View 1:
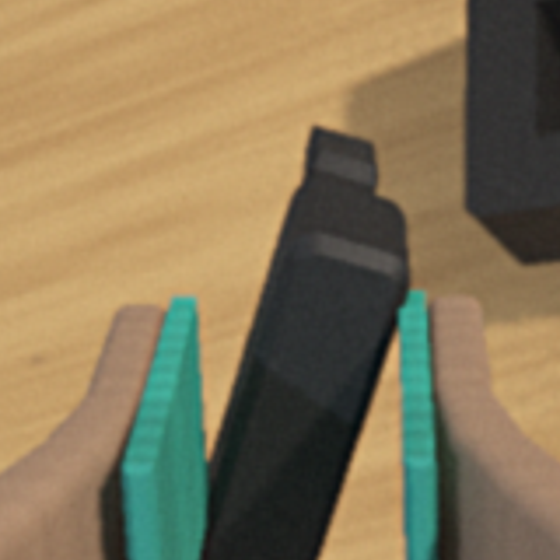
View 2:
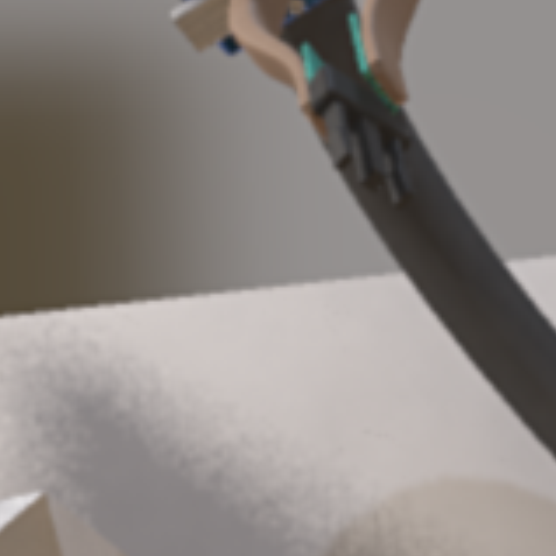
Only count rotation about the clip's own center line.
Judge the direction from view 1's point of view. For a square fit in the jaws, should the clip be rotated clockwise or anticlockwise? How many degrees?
Anticlockwise, 19.0 deg

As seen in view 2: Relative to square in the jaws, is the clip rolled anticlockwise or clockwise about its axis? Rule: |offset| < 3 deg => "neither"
Anticlockwise

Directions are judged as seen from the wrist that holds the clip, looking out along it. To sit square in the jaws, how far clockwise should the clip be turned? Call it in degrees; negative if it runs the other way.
-19.0

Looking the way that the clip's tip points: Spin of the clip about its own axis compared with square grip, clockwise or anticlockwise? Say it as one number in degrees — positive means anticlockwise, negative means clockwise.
-19.0
